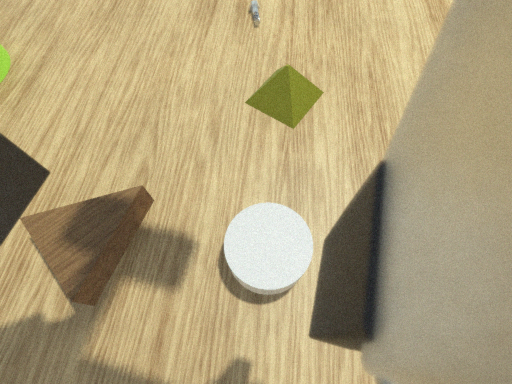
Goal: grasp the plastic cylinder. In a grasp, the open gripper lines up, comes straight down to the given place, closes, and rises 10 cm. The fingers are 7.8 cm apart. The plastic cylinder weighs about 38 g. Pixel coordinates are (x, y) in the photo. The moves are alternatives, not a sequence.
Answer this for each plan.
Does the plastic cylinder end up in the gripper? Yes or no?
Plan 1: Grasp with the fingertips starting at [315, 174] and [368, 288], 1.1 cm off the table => No
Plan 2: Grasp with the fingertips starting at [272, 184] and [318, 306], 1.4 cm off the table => Yes
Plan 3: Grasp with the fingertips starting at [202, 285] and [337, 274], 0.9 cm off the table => Yes
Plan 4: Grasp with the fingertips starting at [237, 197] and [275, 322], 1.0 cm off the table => Yes
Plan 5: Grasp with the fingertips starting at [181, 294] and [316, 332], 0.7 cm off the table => No
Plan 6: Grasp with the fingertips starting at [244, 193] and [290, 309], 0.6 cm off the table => Yes
